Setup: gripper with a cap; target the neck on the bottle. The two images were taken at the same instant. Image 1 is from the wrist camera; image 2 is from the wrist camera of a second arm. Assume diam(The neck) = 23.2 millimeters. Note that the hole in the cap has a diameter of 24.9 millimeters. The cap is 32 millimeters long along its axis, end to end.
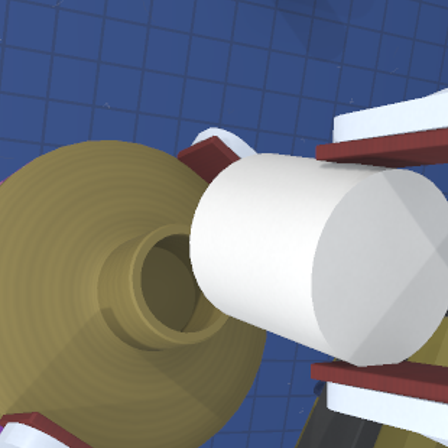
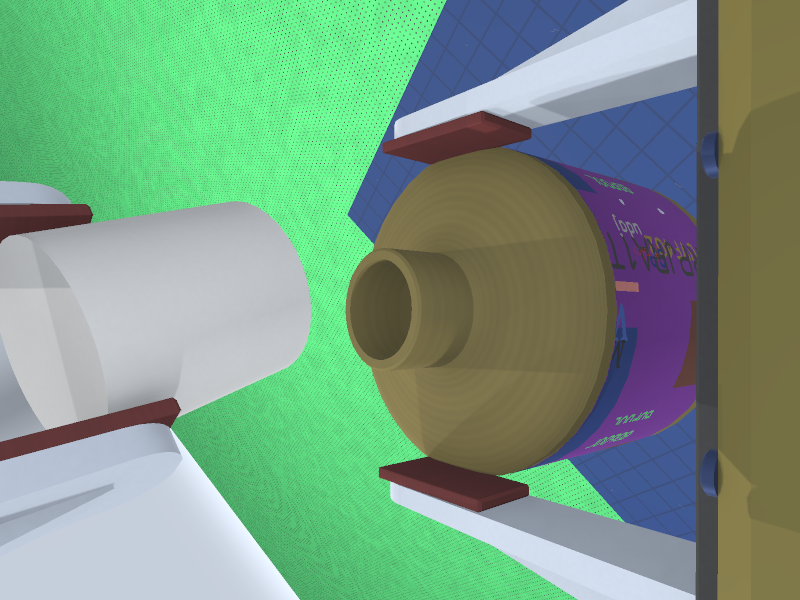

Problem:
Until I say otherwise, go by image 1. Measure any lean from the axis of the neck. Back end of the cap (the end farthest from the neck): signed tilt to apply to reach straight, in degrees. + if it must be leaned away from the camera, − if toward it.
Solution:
6°
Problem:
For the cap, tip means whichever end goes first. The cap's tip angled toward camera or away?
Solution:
away
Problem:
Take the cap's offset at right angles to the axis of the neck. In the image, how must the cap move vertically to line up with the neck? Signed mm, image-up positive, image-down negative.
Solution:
-3 mm
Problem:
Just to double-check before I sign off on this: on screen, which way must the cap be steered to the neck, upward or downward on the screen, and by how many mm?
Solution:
Downward, 3 mm
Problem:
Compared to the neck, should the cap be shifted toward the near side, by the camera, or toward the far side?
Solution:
Toward the near side, 1 mm.
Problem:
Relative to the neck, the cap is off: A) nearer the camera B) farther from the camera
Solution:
B
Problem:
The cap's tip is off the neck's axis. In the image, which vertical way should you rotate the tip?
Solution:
Down
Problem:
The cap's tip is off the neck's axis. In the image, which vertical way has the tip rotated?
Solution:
Up
